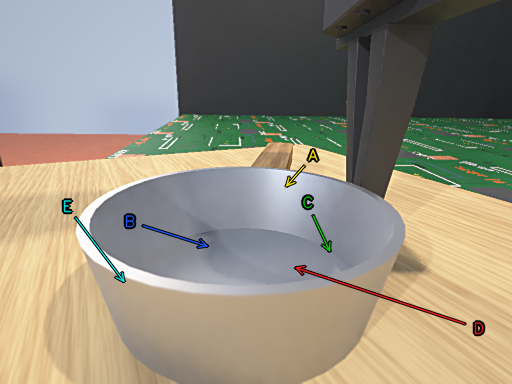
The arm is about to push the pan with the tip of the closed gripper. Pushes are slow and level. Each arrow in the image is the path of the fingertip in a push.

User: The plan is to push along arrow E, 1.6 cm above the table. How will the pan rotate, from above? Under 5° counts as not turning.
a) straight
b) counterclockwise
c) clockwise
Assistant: b
